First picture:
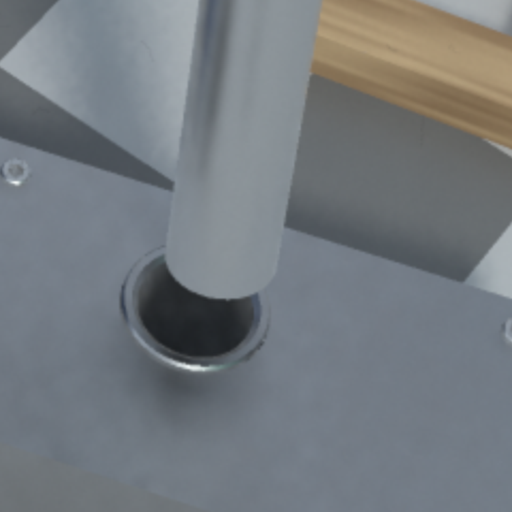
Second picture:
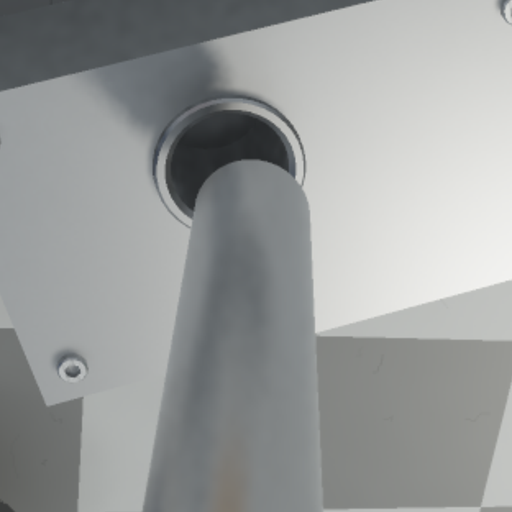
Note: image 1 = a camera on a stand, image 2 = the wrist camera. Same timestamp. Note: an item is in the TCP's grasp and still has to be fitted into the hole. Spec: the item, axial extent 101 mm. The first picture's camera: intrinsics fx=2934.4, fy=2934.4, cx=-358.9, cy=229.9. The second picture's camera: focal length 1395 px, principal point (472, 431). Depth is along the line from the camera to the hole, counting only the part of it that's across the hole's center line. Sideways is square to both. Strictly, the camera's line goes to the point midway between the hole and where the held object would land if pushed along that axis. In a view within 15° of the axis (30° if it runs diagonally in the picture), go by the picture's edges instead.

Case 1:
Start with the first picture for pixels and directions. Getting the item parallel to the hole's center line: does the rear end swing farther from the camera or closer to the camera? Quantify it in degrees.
9.1° closer

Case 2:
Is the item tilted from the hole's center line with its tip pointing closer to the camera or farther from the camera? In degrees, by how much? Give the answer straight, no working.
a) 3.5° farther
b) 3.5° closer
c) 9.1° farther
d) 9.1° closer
d

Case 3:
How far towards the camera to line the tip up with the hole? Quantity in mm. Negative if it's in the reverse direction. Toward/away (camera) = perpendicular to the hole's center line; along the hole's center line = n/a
0

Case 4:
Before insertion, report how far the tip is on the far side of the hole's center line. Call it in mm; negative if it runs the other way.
0

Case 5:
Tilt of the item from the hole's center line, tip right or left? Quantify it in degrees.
8.0° right

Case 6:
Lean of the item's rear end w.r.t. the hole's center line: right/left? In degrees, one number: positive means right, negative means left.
-8.0

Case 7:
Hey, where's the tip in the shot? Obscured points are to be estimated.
(221, 258)

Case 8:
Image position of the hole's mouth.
(196, 304)

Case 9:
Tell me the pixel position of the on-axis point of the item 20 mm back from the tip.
(237, 151)

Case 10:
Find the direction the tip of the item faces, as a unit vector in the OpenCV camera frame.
[0.04, 0.69, 0.72]

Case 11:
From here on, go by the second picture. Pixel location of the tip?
(252, 215)

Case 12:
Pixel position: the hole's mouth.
(231, 171)

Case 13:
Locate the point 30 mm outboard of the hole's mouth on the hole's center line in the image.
(265, 280)

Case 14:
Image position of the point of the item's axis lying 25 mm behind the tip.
(247, 290)

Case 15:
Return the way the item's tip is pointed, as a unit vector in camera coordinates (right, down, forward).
[-0.12, -0.47, 0.87]

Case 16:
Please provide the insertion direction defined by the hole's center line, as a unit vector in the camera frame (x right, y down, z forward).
[-0.27, -0.58, 0.77]

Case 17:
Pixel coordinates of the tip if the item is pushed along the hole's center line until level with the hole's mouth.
(238, 172)

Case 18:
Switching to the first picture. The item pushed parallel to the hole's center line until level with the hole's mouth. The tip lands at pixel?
(202, 308)
